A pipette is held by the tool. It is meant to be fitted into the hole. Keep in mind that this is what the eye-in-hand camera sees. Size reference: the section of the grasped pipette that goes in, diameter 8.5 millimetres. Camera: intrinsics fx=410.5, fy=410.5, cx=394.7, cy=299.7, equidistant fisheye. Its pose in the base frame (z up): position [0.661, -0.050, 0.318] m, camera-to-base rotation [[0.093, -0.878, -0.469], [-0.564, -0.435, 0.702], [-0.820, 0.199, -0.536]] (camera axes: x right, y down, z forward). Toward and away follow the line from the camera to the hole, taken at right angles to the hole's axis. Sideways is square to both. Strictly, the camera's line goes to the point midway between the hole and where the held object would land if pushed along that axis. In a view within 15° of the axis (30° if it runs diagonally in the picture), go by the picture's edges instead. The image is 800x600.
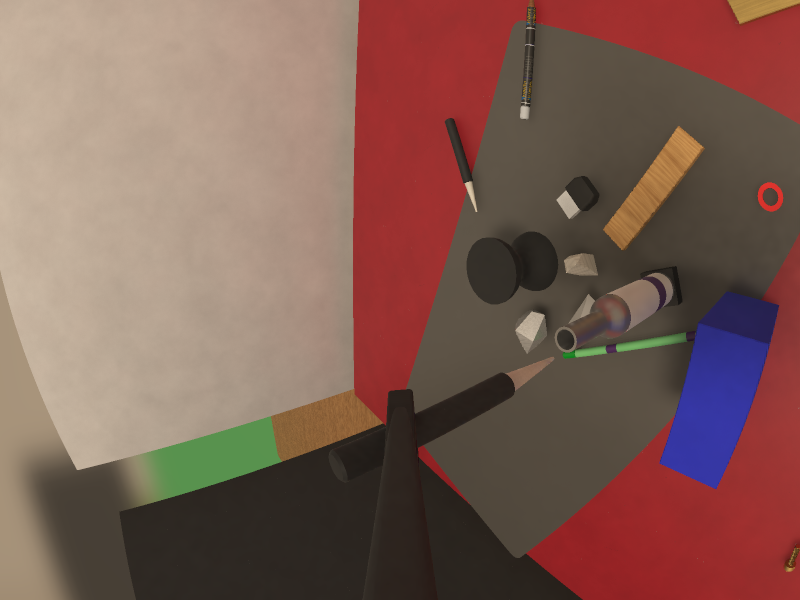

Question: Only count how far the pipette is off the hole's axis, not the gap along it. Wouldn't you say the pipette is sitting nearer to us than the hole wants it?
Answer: Yes
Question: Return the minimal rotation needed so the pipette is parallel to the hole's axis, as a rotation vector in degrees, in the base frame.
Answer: [0, 2, 0]
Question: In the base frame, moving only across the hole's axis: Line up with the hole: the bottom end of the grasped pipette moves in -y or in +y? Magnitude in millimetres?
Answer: +y, 6.5 mm
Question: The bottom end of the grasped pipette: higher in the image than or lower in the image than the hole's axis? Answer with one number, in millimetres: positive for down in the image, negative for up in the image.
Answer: +5.1
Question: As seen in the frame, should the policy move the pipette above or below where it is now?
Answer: Above
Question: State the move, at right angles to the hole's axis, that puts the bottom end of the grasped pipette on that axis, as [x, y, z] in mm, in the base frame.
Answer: [-0.2, 6.5, 0.0]
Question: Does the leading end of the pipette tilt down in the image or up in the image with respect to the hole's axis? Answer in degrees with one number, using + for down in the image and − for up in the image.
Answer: -1.3
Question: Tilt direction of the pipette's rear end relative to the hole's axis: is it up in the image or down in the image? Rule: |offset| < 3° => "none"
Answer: none
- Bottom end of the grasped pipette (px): (552, 358)
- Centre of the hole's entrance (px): (565, 339)
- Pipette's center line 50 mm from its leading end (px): (475, 400)
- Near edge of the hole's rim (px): (573, 335)
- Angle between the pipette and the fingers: 55.0°
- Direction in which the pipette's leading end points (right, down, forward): [0.82, -0.23, 0.53]
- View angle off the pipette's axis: 40.6°
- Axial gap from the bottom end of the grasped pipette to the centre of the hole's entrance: 20.2 mm
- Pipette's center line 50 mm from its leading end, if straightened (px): (475, 397)
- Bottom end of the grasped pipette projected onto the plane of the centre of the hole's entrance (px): (575, 345)
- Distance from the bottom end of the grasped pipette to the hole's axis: 6.5 mm
